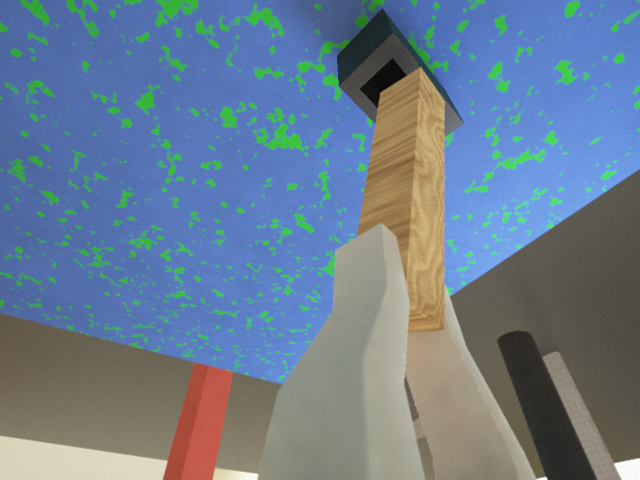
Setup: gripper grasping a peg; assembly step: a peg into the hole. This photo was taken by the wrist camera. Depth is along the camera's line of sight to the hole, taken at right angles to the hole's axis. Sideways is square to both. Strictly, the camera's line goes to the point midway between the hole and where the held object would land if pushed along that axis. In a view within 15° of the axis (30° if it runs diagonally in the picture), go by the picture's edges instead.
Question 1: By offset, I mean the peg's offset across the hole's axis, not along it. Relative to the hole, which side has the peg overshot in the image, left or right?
Right
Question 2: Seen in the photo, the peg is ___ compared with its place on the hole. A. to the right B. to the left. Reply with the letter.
A
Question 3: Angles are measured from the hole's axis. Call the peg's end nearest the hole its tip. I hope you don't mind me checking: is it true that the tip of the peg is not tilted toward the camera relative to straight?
No
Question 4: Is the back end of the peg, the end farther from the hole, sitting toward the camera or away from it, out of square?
Away from it
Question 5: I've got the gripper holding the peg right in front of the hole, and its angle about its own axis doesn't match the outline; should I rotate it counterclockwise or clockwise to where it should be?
Rotate it 3° counterclockwise.
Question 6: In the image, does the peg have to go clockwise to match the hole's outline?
No.
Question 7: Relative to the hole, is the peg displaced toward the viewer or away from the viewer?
Toward the viewer
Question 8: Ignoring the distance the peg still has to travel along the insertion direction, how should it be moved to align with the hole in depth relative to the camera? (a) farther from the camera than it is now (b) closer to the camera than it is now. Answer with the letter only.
a
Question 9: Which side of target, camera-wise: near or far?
Near.
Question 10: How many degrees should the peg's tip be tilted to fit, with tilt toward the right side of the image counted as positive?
-14°
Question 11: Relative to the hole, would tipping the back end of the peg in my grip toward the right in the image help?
Yes
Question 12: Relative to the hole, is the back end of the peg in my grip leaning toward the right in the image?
No
